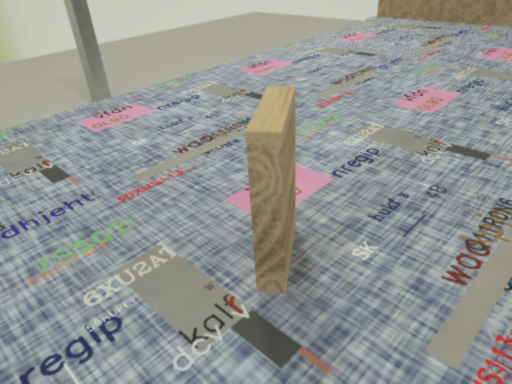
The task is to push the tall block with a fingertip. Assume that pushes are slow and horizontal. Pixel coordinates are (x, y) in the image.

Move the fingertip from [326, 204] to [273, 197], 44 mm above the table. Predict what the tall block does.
It starts to tip over.
